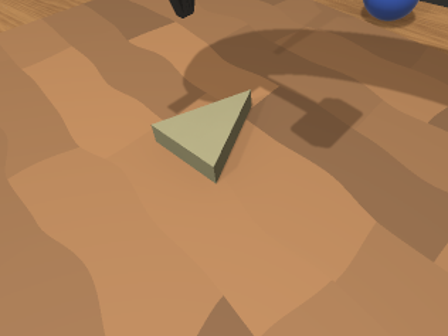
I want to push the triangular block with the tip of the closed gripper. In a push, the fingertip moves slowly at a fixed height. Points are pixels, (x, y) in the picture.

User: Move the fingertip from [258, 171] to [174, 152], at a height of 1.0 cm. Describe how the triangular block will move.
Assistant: It slides, and turns clockwise by about 50° (seen from above).
